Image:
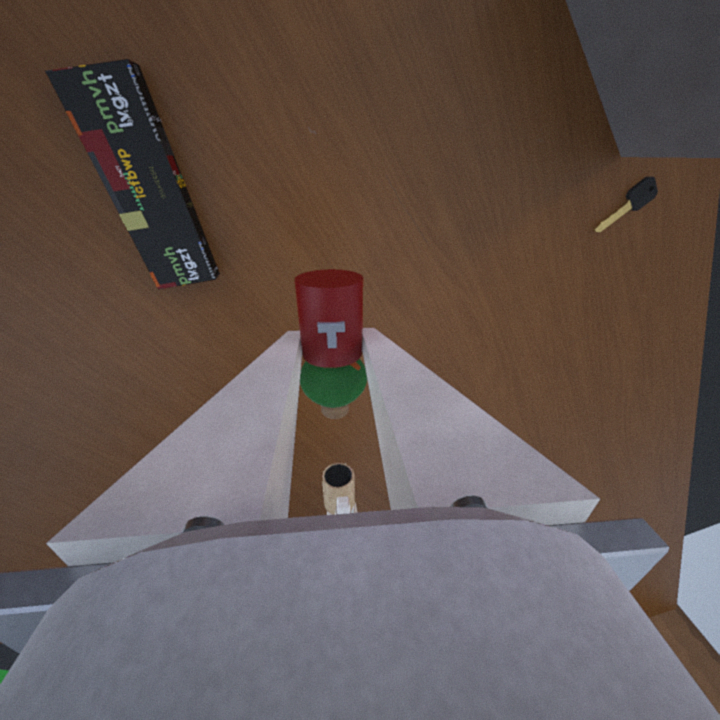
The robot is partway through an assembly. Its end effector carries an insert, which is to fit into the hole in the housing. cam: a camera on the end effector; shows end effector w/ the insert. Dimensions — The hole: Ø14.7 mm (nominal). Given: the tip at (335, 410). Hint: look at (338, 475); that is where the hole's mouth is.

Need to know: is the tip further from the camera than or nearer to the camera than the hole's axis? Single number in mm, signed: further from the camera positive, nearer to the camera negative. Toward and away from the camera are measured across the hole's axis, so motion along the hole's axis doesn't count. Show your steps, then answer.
Tip at (335, 410), hole at (338, 475)
Gap along the axis ≈ 45.5 mm
Pushed straight in, it lands at (338, 474)
Its miss has a component of 1.2 px further from the camera
Scale that way ≈ 1.49 px/mm
Offset = 1.2 / 1.49 = 0.8 mm
Answer: 0.8
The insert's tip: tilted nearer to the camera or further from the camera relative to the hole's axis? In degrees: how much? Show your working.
If it were straight, the insert would be seen about 50° from end-on
It's seen about 50° from end-on
Its tail end leans 50 - 50 = 0°
Answer: 0°
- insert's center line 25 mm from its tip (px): (333, 365)
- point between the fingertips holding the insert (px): (331, 334)
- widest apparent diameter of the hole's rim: 27 px
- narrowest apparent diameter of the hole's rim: 22 px
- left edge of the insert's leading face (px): (322, 411)
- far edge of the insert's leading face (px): (334, 402)
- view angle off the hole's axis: 39°
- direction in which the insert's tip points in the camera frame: [0.00, 0.85, 0.52]
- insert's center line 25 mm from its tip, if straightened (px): (333, 365)
